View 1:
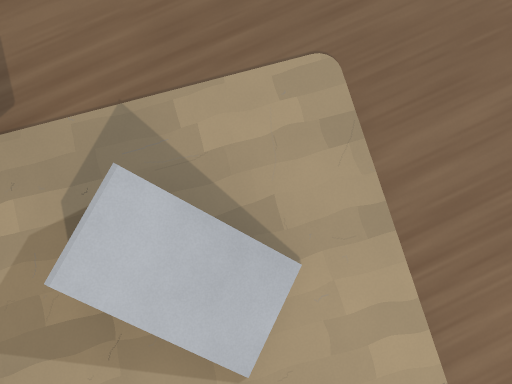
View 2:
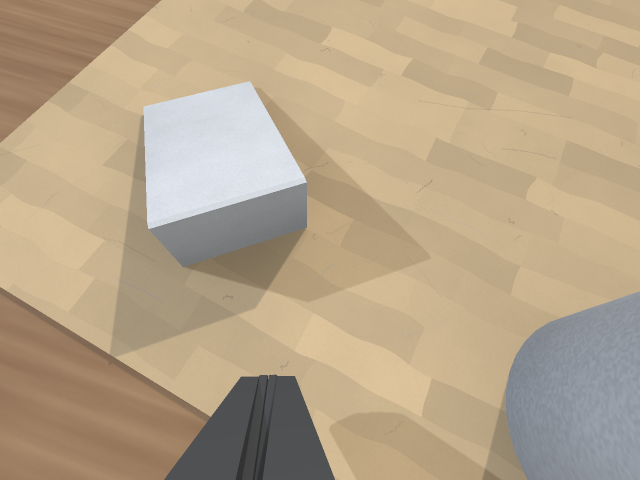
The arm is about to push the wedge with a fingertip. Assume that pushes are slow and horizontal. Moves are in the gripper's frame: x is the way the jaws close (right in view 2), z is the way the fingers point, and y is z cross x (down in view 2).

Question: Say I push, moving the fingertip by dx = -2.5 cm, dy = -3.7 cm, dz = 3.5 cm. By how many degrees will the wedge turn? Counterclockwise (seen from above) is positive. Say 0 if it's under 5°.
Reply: -11

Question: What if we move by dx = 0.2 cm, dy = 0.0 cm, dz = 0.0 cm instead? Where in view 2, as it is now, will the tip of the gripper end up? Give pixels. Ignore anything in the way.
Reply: (275, 387)

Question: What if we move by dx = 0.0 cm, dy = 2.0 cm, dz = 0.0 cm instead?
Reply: (271, 443)

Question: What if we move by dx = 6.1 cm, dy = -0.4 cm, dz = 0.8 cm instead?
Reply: (485, 350)

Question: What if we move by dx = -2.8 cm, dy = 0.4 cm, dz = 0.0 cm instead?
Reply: (165, 402)
